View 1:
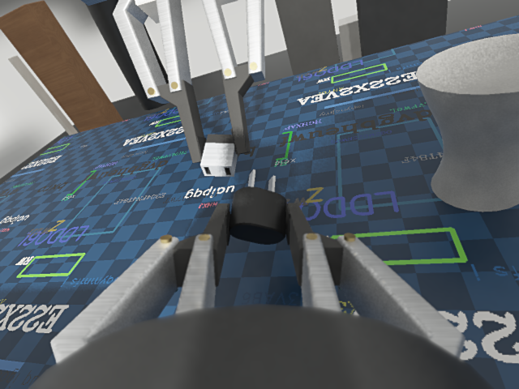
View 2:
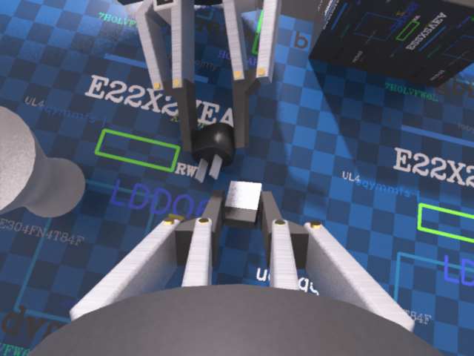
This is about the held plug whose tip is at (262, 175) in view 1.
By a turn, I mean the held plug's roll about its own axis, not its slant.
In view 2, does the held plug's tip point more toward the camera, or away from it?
toward
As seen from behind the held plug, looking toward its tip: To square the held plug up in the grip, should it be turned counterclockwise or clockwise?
counterclockwise
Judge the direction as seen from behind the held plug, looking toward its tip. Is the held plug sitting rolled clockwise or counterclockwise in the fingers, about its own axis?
clockwise
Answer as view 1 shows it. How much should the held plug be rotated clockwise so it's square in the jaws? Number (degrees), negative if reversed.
-22
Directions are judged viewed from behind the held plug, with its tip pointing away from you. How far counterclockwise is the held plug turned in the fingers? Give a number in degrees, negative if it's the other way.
-22
